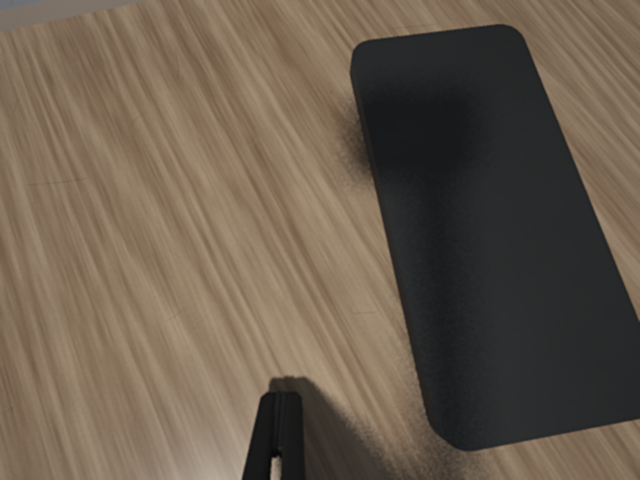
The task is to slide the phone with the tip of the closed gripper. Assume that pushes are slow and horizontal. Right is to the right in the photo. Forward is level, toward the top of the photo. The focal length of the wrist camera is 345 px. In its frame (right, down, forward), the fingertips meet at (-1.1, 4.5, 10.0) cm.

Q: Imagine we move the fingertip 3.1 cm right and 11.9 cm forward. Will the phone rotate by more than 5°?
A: Yes.
